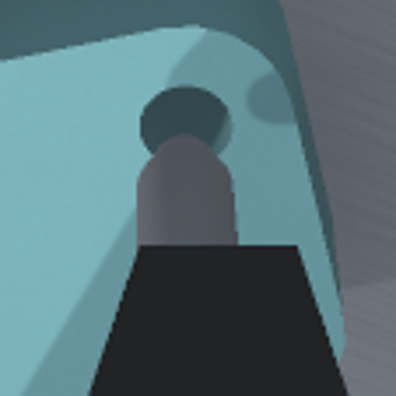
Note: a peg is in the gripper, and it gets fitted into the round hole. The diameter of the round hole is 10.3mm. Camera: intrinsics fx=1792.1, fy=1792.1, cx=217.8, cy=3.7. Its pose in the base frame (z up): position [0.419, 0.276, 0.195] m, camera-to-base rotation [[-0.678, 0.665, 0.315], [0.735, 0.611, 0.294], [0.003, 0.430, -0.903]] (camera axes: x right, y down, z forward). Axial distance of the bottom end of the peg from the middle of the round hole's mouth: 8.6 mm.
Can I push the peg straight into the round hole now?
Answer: No. Swing the peg's back end 2.1° left, pivoting on its leading end. Shift the peg 0.8 mm away from the camera. Then guide it straight in.
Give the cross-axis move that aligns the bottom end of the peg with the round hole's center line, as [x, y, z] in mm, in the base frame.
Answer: [0.5, 0.7, 0.0]
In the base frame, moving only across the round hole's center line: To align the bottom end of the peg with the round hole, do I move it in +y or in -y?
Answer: +y
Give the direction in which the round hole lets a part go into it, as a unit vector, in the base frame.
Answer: [0.00, 0.00, -1.00]
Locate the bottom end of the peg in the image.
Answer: (183, 160)
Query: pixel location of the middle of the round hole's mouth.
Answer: (185, 127)
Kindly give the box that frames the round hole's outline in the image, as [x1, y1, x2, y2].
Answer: [139, 86, 232, 167]
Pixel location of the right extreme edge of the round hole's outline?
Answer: (232, 128)
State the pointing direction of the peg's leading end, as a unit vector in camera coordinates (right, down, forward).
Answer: [-0.04, -0.42, 0.91]
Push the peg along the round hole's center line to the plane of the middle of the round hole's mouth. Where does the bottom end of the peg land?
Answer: (184, 120)
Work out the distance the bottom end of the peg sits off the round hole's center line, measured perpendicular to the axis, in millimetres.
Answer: 0.9 mm
